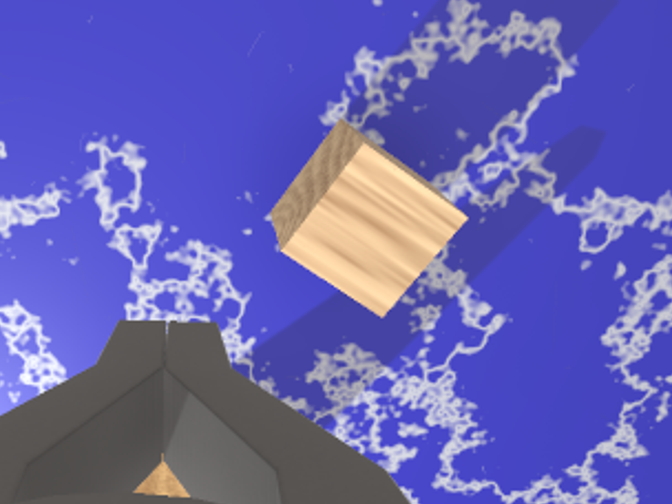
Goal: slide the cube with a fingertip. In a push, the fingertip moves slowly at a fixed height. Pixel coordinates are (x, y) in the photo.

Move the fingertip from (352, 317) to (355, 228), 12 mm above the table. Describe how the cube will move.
It slides, and turns counterclockwise by about 10° (seen from above).
